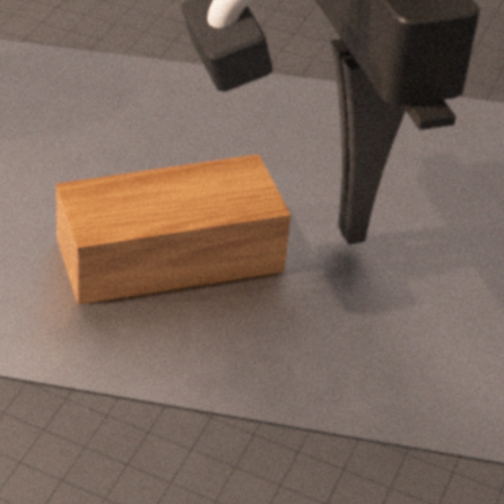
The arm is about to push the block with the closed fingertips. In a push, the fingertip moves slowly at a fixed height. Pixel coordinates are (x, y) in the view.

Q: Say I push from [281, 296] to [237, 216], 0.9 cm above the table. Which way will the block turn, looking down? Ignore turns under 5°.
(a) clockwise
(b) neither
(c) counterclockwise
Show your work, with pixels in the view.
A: In the view, it goes mostly up.
The center of mass is at [170, 227]. Projected to the push's height, it's at [169, 242].
The push's line passes right of the center of mass.
Pushing up, right of the center of mass, turns it counterclockwise.
Answer: c
